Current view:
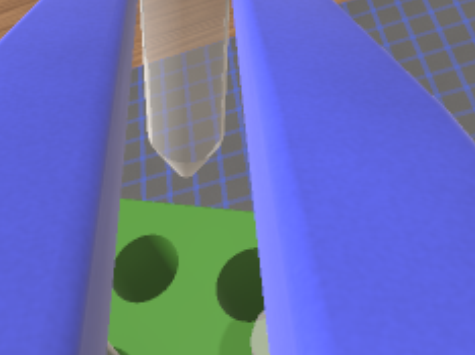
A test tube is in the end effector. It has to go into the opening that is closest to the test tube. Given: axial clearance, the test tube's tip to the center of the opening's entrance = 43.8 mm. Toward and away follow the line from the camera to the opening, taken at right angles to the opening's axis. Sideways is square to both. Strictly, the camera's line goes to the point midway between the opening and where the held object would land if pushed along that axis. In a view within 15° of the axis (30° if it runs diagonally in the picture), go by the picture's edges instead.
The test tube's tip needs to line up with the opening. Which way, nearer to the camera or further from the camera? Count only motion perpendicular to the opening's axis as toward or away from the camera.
Nearer
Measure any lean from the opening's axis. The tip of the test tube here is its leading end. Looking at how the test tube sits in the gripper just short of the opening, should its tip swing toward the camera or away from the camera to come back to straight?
Its tip should swing 12° toward the camera.
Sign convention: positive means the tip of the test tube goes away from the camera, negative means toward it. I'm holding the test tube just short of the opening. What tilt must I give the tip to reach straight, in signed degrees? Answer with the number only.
-12
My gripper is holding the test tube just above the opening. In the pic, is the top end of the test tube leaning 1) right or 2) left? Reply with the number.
1
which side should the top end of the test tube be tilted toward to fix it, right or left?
left
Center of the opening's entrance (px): (253, 283)
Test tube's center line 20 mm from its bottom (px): (185, 112)
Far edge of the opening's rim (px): (236, 254)
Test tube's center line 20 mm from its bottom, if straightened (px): (152, 110)
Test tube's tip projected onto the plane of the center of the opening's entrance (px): (247, 275)
